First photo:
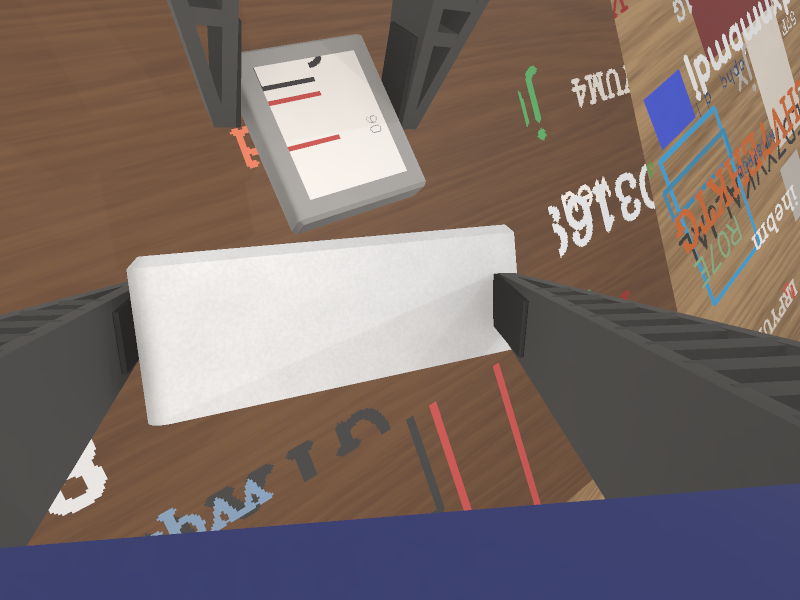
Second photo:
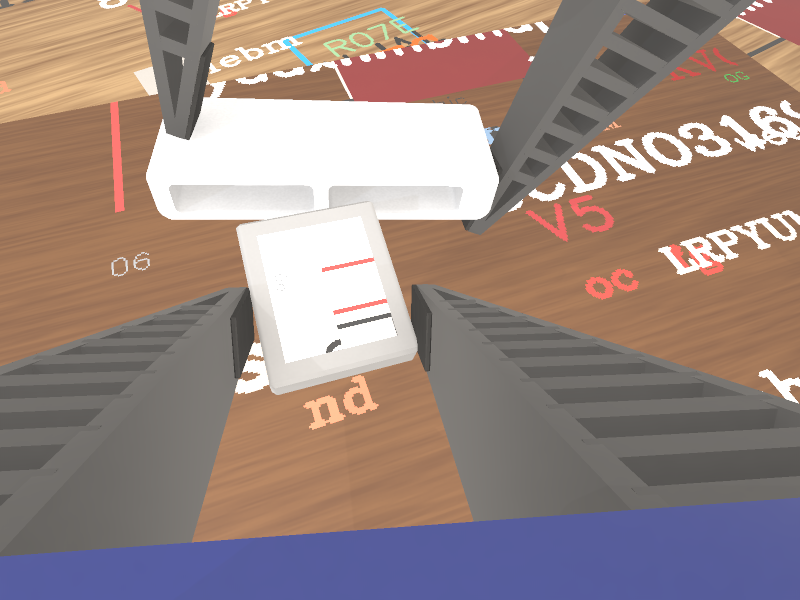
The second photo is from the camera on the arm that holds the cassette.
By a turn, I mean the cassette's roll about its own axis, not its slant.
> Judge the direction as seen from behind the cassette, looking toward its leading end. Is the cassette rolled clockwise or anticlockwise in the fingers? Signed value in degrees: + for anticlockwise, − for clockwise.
-1.6
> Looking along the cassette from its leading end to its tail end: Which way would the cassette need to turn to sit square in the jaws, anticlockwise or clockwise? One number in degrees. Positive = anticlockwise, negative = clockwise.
-1.6
